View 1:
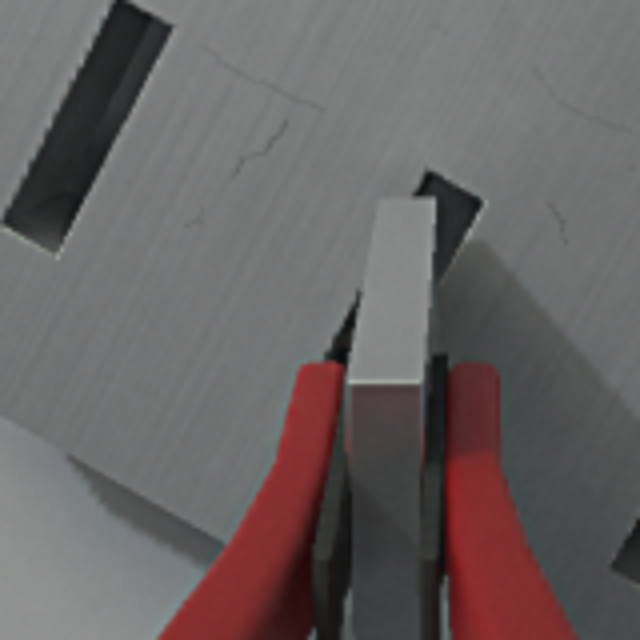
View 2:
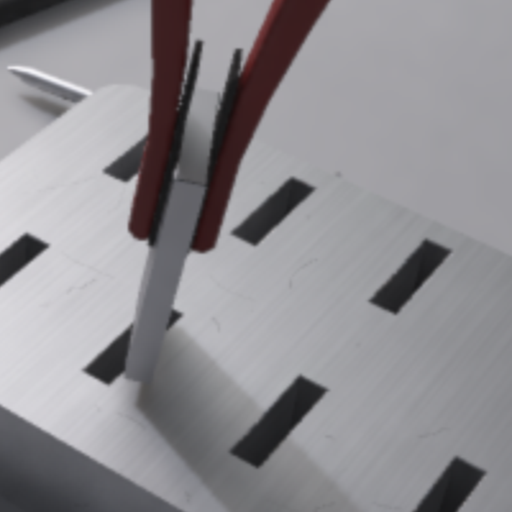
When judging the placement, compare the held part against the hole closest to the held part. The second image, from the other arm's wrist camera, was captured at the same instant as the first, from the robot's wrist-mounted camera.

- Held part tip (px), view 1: (409, 324)
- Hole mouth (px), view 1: (392, 300)
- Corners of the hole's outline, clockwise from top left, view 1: (427, 170), (484, 202), (359, 427), (303, 396)
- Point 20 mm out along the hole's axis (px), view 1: (346, 366)
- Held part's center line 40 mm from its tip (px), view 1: (387, 541)
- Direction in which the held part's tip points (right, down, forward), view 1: [0.00, -0.22, 0.97]
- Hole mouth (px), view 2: (133, 341)
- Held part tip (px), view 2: (144, 335)
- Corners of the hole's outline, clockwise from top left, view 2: (82, 370), (157, 301), (182, 314), (108, 384)
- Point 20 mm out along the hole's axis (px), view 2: (142, 243)
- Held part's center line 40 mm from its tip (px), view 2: (196, 139)
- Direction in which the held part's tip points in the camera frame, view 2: [-0.15, 0.63, 0.76]
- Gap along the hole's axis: 2.8 mm
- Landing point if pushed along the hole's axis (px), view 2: (143, 348)
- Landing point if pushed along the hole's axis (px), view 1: (414, 315)

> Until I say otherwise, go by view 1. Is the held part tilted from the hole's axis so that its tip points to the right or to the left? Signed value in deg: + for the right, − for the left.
-7

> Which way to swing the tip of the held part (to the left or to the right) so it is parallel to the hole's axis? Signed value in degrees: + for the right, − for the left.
7

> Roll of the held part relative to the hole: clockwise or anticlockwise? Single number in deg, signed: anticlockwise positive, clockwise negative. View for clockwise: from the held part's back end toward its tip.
28

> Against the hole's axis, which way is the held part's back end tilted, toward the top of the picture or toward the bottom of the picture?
Down

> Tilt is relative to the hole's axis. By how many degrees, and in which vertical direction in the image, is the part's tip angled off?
4° up

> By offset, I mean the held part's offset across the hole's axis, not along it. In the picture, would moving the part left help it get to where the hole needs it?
Yes

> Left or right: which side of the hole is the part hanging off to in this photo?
right

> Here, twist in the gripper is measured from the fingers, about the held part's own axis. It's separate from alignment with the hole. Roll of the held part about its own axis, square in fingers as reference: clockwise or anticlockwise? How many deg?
0°

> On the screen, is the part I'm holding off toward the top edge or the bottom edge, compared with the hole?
bottom

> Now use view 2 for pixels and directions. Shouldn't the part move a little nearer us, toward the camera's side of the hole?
No

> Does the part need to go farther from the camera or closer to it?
Farther from the camera, by 1.2 mm.
